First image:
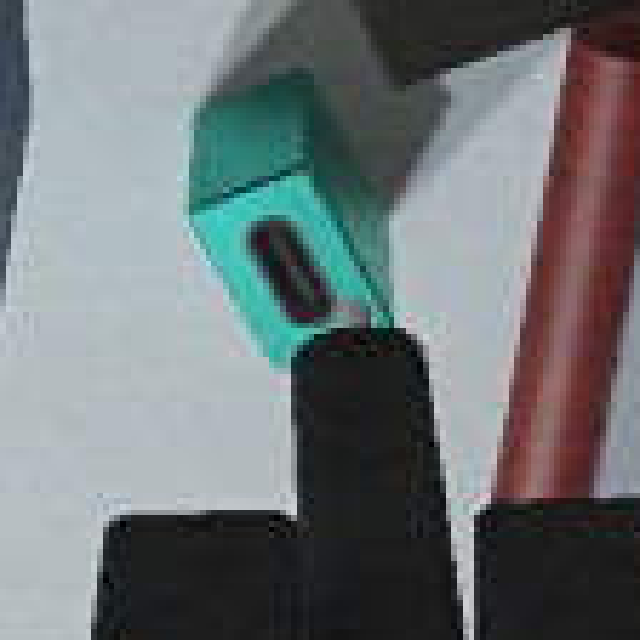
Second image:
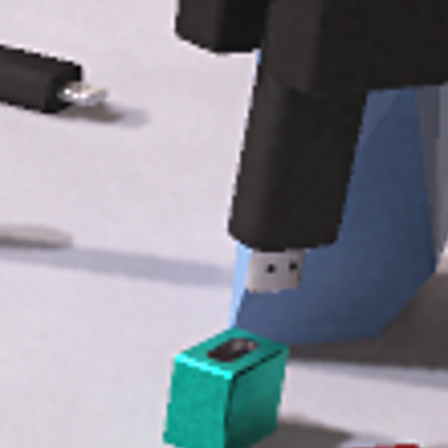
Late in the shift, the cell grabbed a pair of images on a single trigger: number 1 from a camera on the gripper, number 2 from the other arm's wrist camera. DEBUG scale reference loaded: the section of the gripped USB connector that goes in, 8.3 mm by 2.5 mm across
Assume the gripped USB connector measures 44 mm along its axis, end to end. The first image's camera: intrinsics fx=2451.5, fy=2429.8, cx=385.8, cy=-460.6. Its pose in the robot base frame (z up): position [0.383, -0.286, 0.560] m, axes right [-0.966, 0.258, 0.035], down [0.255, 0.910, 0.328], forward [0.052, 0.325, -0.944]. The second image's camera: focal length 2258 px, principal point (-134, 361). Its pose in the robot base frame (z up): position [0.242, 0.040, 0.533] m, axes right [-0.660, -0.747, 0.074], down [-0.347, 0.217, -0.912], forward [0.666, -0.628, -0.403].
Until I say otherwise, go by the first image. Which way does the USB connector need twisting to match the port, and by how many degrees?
Counterclockwise, 23.1°
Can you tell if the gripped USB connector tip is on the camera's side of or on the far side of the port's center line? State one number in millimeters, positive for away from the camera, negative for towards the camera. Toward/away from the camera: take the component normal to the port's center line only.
-1.6
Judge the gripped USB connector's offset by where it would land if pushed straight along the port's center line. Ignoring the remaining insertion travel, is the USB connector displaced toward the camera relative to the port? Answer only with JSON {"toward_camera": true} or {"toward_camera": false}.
{"toward_camera": true}
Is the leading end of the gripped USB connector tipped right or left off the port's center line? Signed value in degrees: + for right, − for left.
-2.2
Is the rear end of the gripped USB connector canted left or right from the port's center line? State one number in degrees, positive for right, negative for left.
2.2
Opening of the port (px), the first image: (291, 272)
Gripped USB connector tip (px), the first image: (353, 348)
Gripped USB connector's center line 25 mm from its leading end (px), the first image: (381, 630)
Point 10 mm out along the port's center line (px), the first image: (291, 366)
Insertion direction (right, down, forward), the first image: [-0.04, -0.33, 0.94]
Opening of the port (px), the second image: (232, 350)
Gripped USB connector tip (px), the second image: (271, 287)
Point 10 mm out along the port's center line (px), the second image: (243, 280)
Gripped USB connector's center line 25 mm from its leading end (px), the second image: (307, 105)
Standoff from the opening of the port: 10.4 mm
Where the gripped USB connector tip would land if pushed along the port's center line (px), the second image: (260, 360)
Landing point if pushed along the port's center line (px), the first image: (350, 252)
